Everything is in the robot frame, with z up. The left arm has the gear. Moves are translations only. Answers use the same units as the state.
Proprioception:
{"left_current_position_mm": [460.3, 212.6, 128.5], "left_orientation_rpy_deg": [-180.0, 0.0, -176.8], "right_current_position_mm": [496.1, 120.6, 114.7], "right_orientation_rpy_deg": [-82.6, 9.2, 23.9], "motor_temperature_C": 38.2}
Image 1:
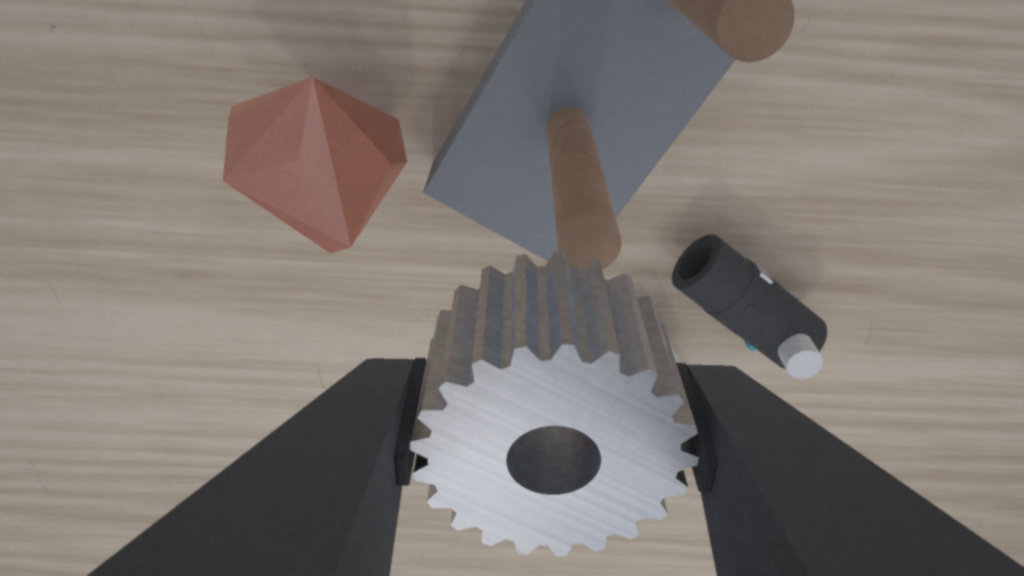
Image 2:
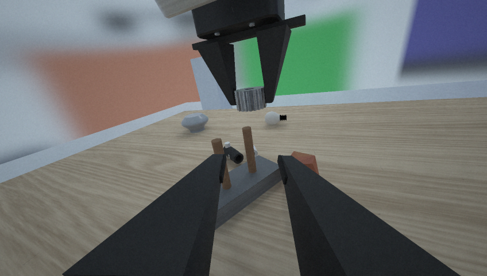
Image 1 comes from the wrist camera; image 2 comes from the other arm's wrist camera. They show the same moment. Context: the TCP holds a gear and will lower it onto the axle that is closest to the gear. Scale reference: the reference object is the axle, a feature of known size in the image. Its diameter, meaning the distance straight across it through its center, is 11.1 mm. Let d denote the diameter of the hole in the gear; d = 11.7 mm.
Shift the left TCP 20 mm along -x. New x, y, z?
[440.3, 212.6, 128.5]
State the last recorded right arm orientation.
[-82.6, 9.2, 23.9]
